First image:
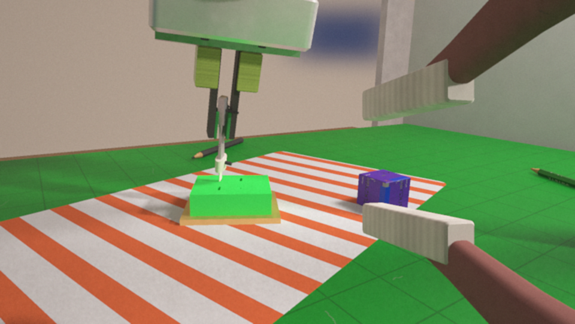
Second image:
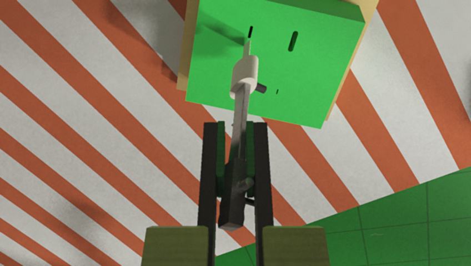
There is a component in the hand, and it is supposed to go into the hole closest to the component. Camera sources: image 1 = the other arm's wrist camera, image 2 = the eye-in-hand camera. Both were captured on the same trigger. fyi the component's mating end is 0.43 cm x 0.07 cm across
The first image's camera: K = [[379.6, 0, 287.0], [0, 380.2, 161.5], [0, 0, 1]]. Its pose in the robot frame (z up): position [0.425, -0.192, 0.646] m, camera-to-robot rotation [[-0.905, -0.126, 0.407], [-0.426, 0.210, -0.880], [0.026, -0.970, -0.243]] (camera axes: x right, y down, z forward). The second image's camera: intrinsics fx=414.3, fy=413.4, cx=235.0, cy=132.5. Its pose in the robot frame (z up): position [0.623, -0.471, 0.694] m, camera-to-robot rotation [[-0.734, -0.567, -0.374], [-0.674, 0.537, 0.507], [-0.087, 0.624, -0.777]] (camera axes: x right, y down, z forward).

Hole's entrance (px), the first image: [220, 179]
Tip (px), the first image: [220, 180]
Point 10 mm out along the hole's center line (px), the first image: [220, 166]
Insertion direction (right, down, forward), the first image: [-0.03, 0.97, 0.24]
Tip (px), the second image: [247, 43]
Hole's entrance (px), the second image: [250, 32]
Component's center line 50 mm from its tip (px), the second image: [235, 171]
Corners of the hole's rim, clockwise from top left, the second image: [250, 25], [253, 26], [250, 38], [247, 37]
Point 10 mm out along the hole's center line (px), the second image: [248, 45]
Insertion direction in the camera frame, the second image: [0.09, -0.62, 0.78]
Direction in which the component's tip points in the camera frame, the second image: [0.08, -0.84, 0.54]
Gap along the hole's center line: 0.8 mm
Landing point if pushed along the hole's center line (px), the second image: [247, 42]
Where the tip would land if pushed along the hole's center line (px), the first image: [220, 181]
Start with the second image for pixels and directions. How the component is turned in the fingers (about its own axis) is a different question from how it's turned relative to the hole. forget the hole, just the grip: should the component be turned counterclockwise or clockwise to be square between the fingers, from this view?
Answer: counterclockwise
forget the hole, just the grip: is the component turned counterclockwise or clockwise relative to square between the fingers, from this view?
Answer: clockwise
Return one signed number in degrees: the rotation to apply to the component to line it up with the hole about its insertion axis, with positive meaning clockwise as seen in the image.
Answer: -21
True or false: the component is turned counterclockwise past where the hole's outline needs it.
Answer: False
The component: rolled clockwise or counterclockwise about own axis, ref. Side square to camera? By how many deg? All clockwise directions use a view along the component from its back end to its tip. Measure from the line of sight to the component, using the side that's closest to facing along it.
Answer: Clockwise, 28°
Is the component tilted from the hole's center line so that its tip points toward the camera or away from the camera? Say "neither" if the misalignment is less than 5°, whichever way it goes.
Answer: Toward
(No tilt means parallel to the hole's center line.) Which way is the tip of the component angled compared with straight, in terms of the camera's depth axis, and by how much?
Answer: Toward the camera, 18°
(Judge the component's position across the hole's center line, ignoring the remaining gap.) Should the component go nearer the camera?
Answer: Yes
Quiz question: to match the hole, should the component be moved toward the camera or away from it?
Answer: Toward it
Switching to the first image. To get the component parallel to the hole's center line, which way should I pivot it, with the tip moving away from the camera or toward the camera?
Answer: Toward
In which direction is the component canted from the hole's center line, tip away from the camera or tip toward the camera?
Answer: Away
